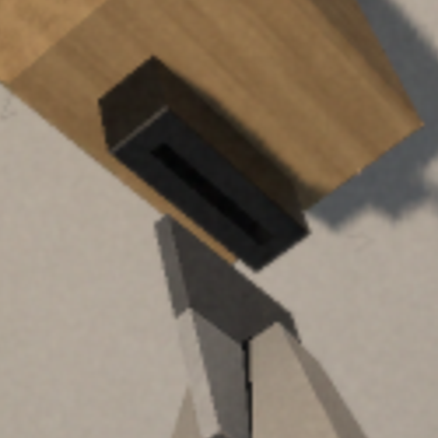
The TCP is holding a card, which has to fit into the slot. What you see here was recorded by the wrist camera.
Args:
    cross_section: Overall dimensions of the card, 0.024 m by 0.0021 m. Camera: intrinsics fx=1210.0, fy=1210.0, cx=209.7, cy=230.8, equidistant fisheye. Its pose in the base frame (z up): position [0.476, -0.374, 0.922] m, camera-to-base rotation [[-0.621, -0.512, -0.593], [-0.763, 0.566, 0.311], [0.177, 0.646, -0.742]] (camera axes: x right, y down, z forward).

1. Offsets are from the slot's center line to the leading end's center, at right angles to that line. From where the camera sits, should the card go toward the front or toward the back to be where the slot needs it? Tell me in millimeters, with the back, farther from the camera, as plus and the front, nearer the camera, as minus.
+7.2 mm
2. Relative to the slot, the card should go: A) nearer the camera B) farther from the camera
B
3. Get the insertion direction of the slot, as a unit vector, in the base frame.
[0.00, 0.00, -1.00]
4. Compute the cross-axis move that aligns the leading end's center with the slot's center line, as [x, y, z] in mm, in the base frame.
[-6.9, 2.2, 0.0]
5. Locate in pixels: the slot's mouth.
(214,196)
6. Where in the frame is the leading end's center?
(225,269)
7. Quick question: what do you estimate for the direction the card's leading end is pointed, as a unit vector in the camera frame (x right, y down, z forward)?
[-0.18, -0.65, 0.74]
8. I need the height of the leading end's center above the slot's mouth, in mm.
21.7 mm
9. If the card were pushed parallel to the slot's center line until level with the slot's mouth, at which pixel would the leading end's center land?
(195,159)
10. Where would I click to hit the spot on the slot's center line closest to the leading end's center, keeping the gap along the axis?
(246,307)
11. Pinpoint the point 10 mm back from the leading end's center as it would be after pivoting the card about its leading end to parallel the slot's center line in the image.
(242,329)
